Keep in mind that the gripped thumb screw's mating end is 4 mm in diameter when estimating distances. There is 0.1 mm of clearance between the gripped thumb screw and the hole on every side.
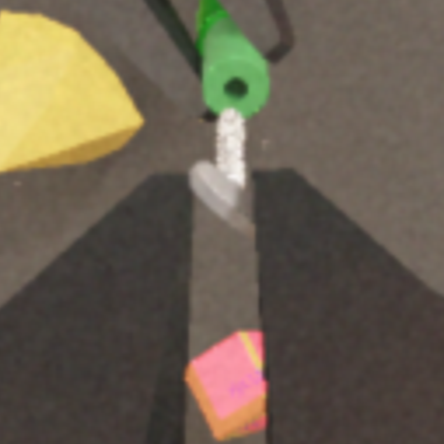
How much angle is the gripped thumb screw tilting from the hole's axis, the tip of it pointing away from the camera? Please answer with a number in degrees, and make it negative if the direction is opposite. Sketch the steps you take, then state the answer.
If it were straight, the gripped thumb screw would be seen about 21° from end-on
It's seen about 17° from end-on
Its back end leans 21 - 17 = 4° closer to the camera, so its tip points farther from the camera
So: 4
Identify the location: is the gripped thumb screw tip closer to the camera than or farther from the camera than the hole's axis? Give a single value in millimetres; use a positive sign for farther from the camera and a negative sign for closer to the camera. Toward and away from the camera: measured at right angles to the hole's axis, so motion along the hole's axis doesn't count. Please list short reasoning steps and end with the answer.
Tip at (230, 120), hole at (235, 89)
Gap along the axis ≈ 2.3 mm
Pushed straight in, it lands at (230, 115)
Its miss has a component of 26.4 px farther from the camera
Scale that way ≈ 5.59 px/mm
Offset = 26.4 / 5.59 = 4.7 mm
So: 4.7
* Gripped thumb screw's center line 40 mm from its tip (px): (231, 206)
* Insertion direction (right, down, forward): [-0.04, -0.42, 0.91]
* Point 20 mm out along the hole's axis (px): (237, 133)
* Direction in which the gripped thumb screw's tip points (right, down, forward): [-0.04, -0.35, 0.94]
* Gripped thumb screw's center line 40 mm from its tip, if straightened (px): (232, 225)
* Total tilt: 4 degrees
